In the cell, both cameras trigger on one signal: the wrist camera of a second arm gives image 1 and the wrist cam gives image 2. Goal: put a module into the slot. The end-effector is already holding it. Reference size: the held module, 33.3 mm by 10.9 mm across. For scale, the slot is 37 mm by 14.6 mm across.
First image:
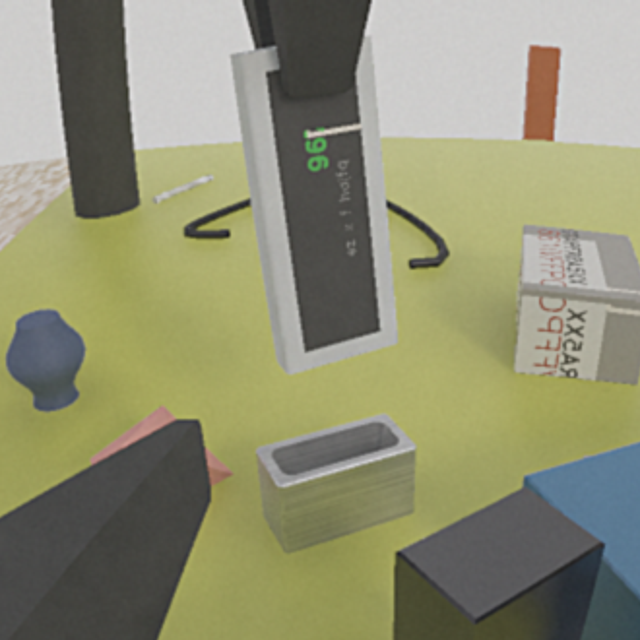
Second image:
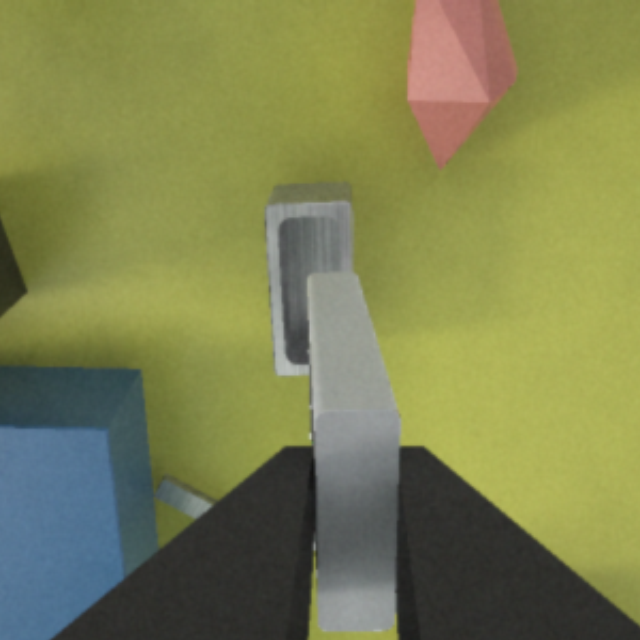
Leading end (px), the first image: [337, 351]
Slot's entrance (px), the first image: [335, 447]
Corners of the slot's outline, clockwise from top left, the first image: [267, 450], [381, 419], [404, 443], [285, 477]
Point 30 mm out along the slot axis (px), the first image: [332, 355]
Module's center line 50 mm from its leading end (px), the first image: [316, 176]
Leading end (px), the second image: [333, 348]
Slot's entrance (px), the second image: [311, 294]
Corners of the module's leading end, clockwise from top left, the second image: [307, 272], [358, 271], [357, 419], [310, 420]
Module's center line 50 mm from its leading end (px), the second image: [344, 432]
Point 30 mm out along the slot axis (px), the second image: [304, 335]
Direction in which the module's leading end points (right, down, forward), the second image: [0.00, -0.44, 0.90]
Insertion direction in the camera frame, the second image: [0.06, -0.50, 0.86]
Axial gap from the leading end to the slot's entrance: 27.5 mm
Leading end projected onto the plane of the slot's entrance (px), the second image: [335, 309]
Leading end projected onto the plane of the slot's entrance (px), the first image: [340, 433]

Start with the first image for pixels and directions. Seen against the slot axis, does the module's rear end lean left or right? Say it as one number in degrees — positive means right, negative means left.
-5.1

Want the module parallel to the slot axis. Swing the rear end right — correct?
Yes

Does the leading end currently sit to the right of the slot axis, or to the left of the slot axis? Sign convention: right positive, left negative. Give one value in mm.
1.5

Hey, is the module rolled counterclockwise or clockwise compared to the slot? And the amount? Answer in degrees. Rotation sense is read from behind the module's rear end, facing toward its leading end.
Clockwise, 1.3°

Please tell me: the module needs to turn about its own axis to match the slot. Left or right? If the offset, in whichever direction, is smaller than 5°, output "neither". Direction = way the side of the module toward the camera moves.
neither

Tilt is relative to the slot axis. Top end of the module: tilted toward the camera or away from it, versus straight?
Away

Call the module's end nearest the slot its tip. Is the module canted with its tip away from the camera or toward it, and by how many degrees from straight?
Tip toward the camera, 1.7°

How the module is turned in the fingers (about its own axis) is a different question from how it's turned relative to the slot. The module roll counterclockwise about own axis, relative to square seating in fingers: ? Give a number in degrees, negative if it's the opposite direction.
0.1

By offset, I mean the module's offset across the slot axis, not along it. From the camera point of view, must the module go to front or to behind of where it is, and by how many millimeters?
To front, 7.1 mm

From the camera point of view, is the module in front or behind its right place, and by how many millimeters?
Behind, 7.1 mm
